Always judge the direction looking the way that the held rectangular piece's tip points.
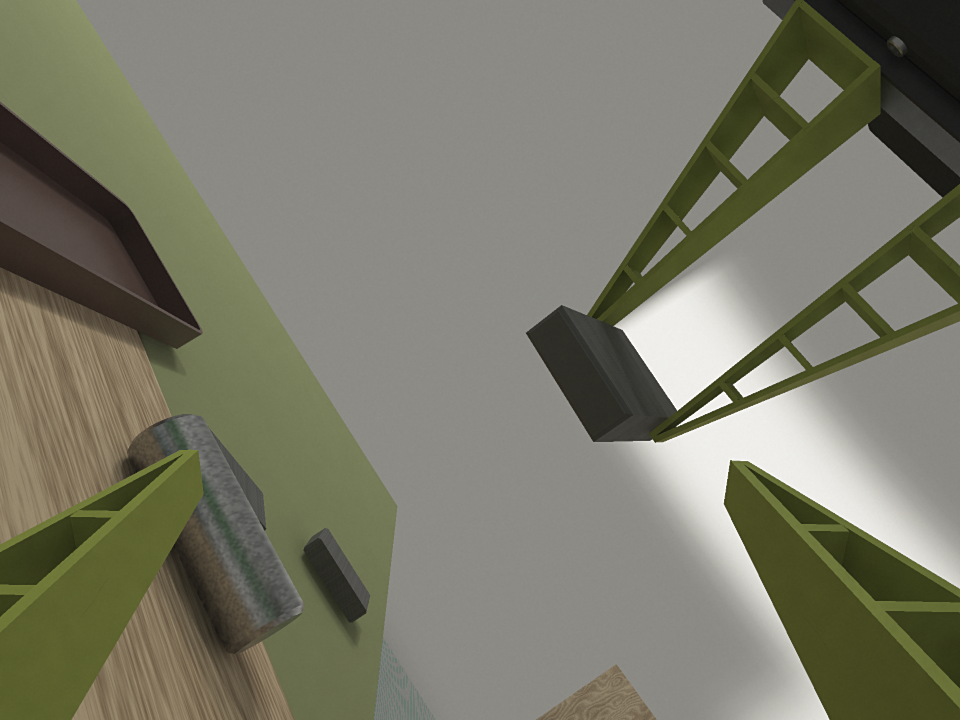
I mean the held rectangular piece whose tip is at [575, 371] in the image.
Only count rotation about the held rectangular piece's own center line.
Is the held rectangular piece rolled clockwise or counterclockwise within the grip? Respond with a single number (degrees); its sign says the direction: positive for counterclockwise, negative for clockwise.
4
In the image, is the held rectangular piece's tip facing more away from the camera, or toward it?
Toward
